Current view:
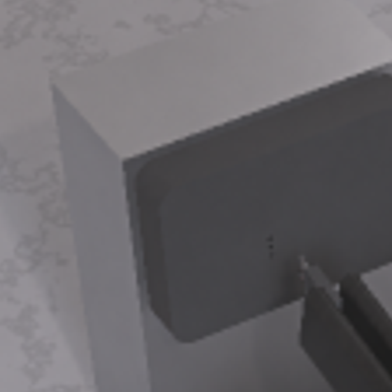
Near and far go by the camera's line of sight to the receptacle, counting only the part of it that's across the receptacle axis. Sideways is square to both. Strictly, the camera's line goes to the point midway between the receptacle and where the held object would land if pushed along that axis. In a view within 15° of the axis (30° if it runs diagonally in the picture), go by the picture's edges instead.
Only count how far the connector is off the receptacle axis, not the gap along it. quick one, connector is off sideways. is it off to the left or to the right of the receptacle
to the right
